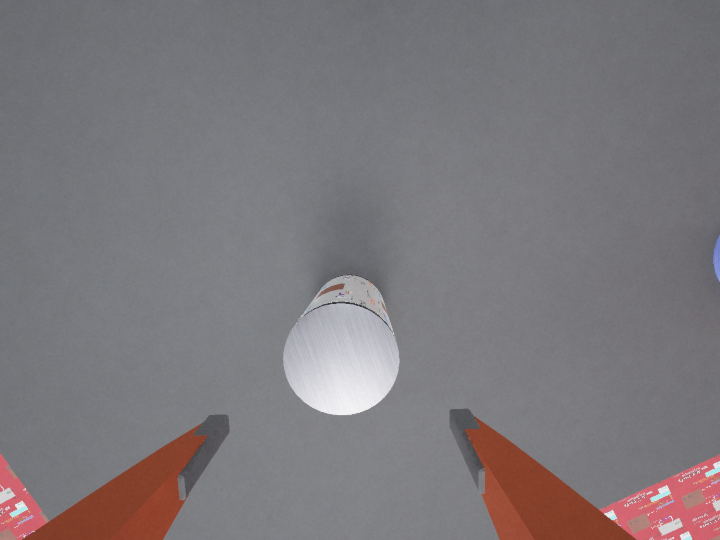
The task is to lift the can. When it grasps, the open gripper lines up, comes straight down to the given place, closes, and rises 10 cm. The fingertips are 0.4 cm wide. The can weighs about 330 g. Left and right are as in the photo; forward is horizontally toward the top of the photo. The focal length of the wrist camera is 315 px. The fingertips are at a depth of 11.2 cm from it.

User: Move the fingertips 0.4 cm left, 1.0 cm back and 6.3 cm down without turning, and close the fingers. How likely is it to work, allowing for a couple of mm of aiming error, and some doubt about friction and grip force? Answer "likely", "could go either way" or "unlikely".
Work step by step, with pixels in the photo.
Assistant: Open fingertips: [270, 372] and [410, 369]
Their height above the table: 12.5 cm
Way in: clear.
Between the pads: nothing. They close 0.3 cm short of it.
Answer: unlikely

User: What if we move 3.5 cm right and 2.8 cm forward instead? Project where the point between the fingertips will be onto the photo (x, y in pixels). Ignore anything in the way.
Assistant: [438, 343]

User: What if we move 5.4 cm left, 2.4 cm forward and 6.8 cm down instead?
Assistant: [251, 309]
